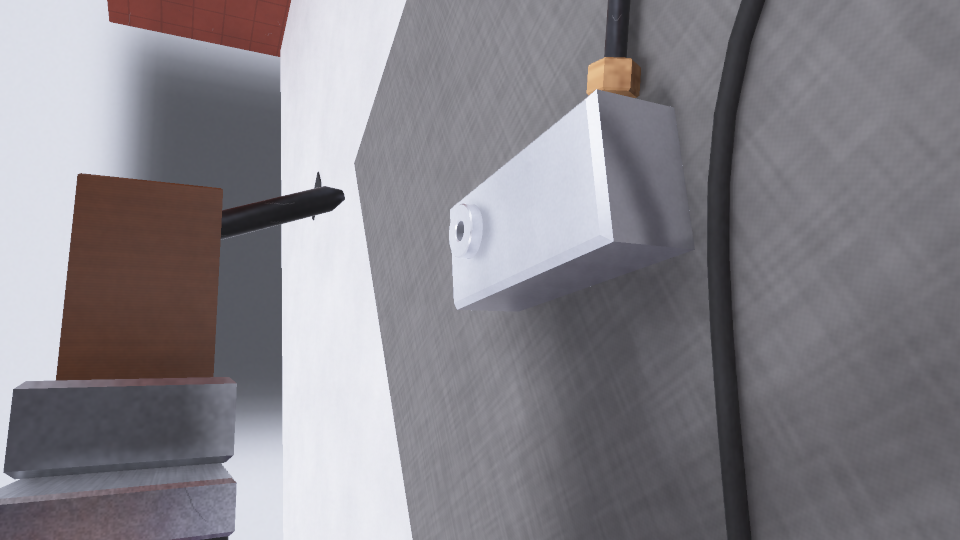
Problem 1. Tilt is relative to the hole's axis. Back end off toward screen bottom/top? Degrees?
Toward screen bottom, 19.9°
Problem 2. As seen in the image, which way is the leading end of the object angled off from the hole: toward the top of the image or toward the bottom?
top
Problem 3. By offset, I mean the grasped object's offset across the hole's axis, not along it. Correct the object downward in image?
Yes
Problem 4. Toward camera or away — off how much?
30.0 mm toward the camera.
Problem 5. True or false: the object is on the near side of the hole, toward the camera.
True
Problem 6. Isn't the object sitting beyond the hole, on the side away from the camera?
No
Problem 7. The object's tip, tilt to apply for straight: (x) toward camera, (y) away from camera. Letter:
x
